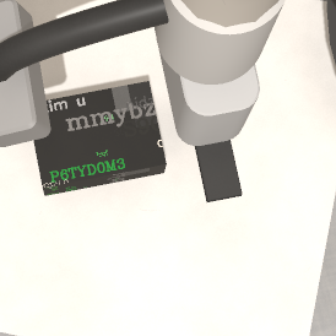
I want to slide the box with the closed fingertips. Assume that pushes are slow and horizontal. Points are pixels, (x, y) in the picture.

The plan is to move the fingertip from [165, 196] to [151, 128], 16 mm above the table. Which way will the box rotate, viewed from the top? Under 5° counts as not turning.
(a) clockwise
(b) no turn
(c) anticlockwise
c
